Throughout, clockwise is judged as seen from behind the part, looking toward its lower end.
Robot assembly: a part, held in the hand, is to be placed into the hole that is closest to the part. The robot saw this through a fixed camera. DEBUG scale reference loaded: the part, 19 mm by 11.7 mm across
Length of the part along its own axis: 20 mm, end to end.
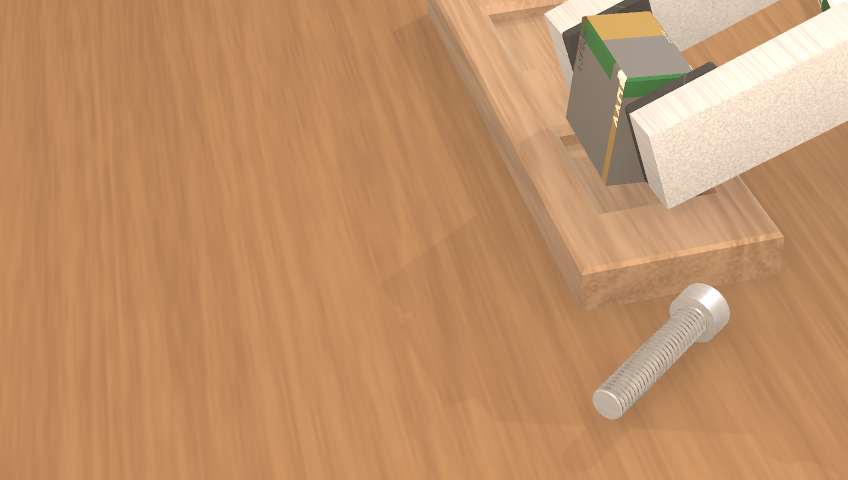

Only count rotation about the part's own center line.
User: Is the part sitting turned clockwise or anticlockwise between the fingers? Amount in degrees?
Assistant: Clockwise, 7°
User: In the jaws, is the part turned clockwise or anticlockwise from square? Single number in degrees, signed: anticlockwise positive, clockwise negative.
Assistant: -7
